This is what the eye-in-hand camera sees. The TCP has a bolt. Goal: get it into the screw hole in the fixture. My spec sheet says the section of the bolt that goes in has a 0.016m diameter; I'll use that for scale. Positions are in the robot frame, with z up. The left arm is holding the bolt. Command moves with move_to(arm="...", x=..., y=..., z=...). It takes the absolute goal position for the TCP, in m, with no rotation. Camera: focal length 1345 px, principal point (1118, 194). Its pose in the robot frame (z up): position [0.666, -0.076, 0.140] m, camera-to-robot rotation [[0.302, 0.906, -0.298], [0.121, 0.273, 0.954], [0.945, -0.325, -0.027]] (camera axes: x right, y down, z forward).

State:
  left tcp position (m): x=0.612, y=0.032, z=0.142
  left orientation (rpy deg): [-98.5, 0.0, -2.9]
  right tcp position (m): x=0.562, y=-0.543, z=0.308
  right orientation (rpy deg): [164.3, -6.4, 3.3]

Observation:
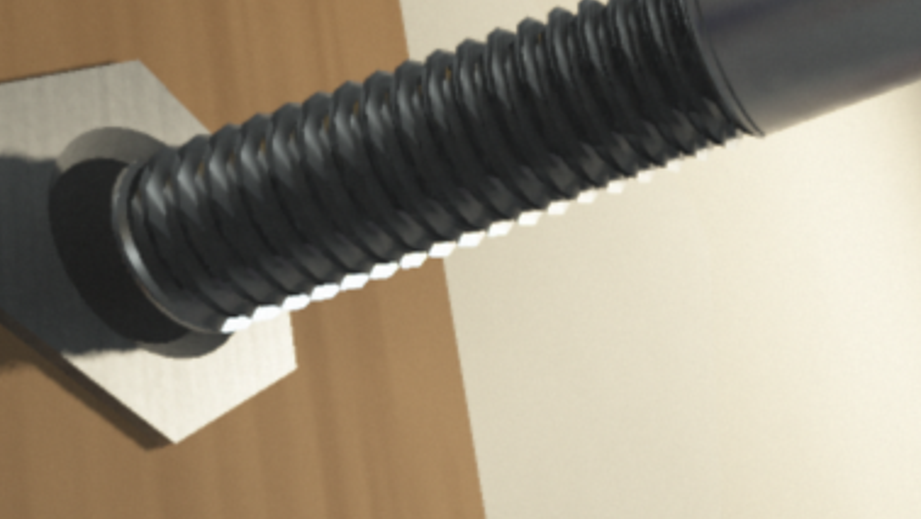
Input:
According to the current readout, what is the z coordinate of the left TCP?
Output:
0.142 m
